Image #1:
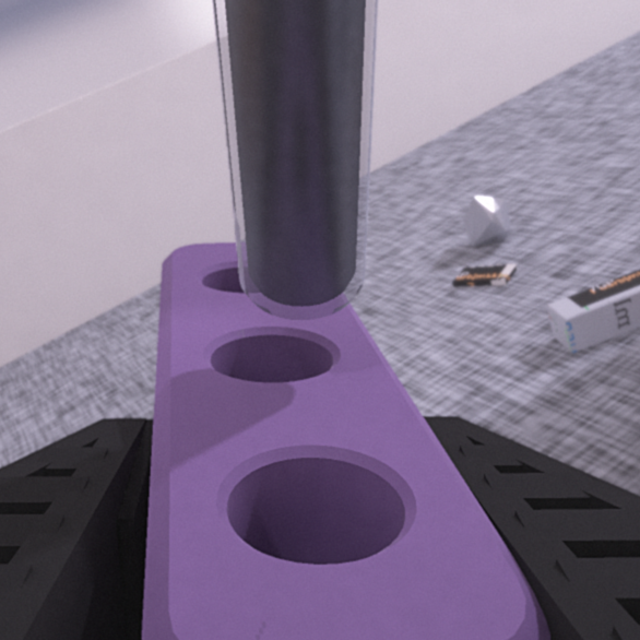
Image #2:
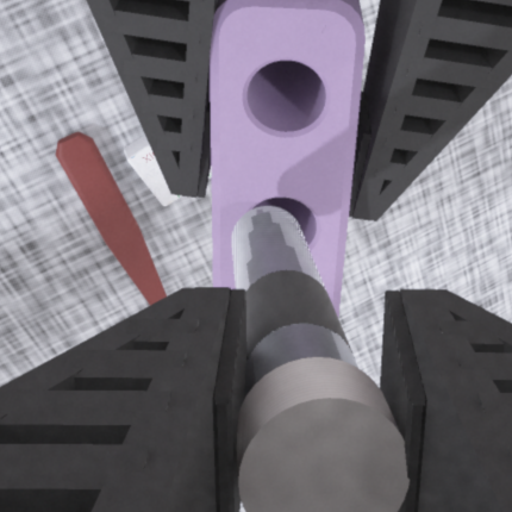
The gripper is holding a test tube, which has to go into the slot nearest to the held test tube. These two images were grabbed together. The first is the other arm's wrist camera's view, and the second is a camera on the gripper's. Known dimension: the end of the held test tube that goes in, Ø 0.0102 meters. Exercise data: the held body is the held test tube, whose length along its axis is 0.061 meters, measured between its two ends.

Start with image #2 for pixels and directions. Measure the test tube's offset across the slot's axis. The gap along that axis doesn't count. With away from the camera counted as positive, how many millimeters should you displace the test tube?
3.7 mm
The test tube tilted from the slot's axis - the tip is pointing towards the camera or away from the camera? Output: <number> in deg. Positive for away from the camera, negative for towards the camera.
+20
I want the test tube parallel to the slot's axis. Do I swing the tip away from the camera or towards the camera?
towards
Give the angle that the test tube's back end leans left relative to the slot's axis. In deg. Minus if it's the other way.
-5
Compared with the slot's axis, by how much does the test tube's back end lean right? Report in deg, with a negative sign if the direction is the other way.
+5
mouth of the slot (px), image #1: [272, 352]
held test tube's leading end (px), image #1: [302, 283]
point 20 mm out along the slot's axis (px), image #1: [273, 124]
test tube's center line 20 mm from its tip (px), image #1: [296, 38]
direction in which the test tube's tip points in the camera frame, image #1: [0.04, 0.74, 0.67]
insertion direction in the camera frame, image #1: [-0.01, 0.93, 0.38]
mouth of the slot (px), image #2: [280, 229]
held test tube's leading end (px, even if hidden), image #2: [266, 238]
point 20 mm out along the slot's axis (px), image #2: [277, 314]
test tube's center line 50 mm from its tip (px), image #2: [307, 405]
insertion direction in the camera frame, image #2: [-0.01, -0.53, 0.85]
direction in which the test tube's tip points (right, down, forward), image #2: [-0.12, -0.22, 0.97]
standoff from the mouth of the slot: 7.8 mm
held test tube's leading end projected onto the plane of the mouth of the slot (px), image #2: [268, 209]
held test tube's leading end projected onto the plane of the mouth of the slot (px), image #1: [300, 368]
